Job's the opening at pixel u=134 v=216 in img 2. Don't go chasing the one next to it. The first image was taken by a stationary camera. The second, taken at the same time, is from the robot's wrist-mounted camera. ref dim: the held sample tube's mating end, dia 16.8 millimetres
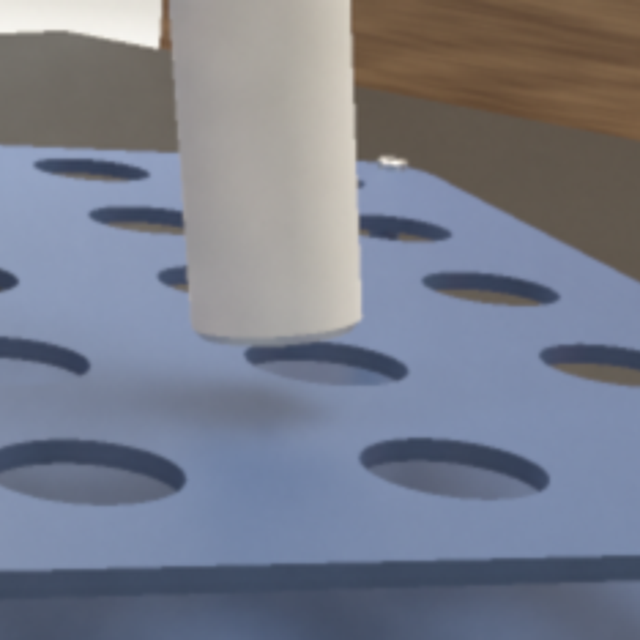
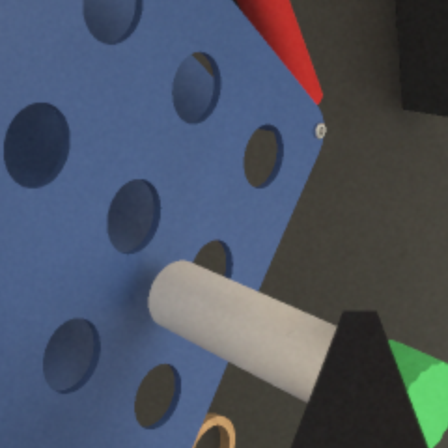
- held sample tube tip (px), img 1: (276, 331)
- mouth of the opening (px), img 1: (326, 362)
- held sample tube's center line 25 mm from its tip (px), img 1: (262, 66)
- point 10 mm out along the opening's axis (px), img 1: (336, 270)
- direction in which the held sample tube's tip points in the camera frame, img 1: [0.05, 0.94, 0.34]
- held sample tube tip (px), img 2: (173, 293)
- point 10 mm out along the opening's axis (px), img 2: (165, 224)
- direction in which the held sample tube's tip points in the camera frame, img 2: [-0.75, -0.35, 0.56]
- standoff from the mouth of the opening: 7.5 mm
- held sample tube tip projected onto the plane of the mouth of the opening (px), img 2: (151, 286)
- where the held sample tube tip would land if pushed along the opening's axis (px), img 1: (269, 404)
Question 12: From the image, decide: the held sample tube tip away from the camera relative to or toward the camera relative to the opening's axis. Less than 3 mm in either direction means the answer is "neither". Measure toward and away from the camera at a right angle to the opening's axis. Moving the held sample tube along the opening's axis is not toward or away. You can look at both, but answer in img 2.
away
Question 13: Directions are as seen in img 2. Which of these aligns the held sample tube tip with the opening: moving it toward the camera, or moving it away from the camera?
toward
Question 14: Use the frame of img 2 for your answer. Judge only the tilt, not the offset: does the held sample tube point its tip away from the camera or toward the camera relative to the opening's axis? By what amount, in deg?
away, 7.7°
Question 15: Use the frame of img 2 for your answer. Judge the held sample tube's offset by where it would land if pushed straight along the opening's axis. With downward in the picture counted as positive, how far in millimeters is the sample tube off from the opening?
+14.9 mm
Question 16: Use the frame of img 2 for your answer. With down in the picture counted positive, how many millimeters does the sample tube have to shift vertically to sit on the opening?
-14.9 mm
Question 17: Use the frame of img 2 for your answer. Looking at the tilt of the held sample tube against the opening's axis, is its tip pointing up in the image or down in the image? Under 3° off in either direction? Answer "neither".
up
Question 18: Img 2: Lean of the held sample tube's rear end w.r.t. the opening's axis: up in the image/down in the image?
down
